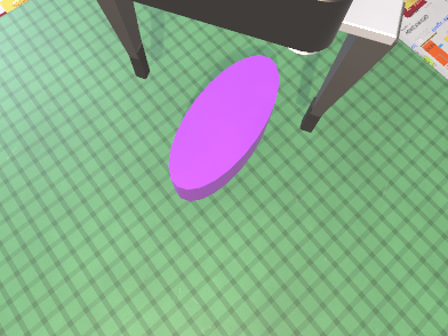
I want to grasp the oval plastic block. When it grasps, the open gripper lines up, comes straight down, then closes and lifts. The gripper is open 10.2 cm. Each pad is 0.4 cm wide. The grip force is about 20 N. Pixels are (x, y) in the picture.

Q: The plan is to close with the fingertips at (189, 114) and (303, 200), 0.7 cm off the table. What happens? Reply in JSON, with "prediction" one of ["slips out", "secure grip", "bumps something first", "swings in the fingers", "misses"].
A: {"prediction": "secure grip"}
